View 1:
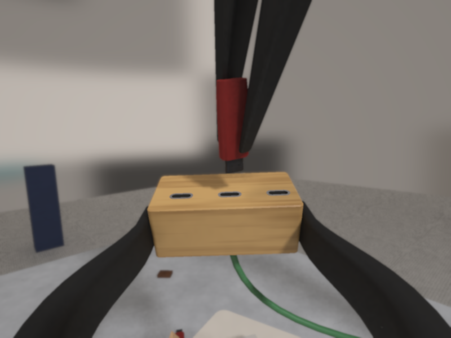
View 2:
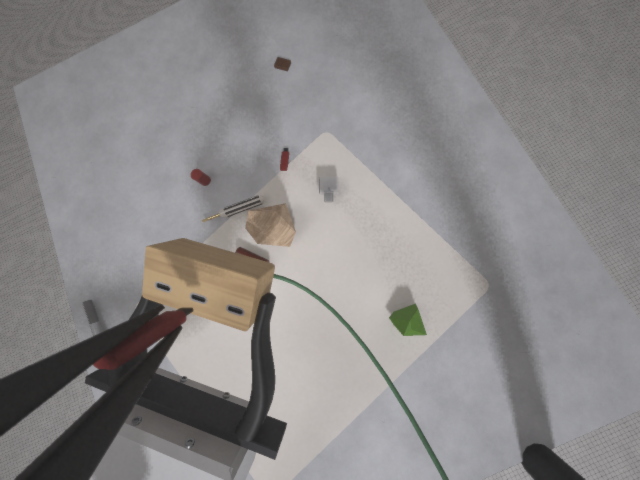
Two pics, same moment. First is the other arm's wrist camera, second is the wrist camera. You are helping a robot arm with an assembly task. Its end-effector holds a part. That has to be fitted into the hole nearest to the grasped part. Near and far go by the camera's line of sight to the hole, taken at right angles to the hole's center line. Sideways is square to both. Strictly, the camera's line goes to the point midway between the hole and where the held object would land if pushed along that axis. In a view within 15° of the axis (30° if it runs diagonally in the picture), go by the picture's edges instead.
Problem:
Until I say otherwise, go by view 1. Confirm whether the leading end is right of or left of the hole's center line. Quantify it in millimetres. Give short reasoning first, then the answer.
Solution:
Leading end at (234, 171), hole at (229, 194)
Gap along the axis ≈ 11.6 mm
Pushed straight in, it lands at (234, 194)
Its miss has a component of 5.1 px right
Scale that way ≈ 2.22 px/mm
Offset = 5.1 / 2.22 = 2.3 mm
=> Right, 2.3 mm

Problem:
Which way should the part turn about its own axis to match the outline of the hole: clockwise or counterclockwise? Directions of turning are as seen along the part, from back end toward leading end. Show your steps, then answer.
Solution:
Across its leading end, its midline runs from (225, 173) to (243, 169)
Matched to the hole, that would run from (225, 171) to (244, 170)
So it's rolled about 21° counterclockwise
=> Clockwise

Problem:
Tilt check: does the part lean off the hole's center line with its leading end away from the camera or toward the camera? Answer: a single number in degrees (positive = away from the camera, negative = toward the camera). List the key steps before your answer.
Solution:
If it were straight, the part would be seen about 64° from end-on
It's seen about 63° from end-on
Its back end leans 64 - 63 = 1° toward the camera, so its leading end points away from the camera
=> +1

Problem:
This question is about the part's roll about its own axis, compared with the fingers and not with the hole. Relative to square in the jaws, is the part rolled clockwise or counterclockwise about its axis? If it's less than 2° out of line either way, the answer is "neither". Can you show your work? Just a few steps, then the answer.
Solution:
Across its leading end, its midline runs from (225, 173) to (243, 169)
Square in the fingers, that would run from (228, 174) to (240, 168)
So it's rolled about 26° clockwise
=> Clockwise
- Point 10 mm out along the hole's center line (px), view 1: (229, 174)
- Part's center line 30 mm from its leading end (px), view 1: (232, 100)
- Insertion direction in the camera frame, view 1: [0.03, 0.90, 0.44]
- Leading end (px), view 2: (186, 309)
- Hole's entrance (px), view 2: (198, 298)
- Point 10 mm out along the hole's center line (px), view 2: (184, 306)
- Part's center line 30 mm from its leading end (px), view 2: (126, 347)
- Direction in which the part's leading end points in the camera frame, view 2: [0.19, -0.18, 0.97]
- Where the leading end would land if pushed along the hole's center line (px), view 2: (202, 299)
